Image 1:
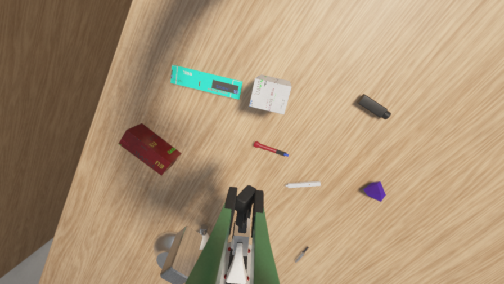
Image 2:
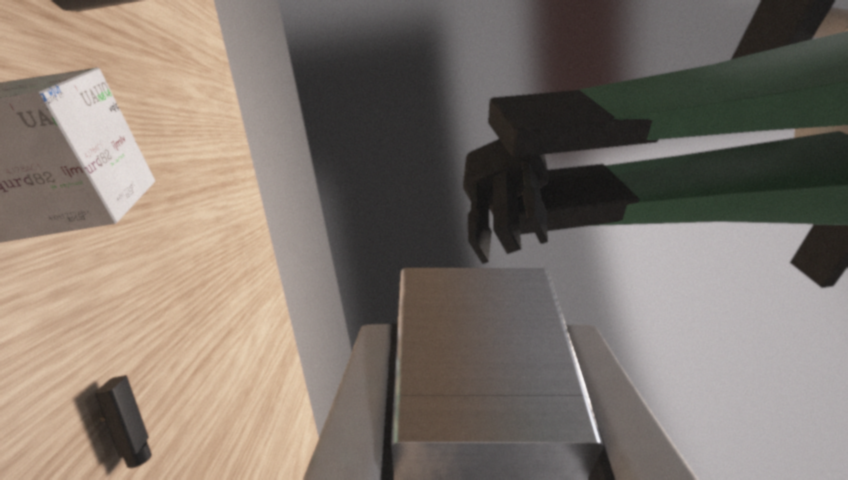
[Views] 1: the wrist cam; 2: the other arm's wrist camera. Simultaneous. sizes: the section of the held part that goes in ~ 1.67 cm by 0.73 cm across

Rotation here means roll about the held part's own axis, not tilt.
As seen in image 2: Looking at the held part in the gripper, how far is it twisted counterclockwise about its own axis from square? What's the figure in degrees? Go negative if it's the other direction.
+29

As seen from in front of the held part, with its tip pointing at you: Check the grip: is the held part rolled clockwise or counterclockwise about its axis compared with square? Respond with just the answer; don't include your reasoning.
counterclockwise

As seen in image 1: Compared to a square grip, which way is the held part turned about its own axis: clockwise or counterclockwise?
clockwise

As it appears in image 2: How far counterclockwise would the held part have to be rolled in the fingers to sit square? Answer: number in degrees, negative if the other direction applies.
-29
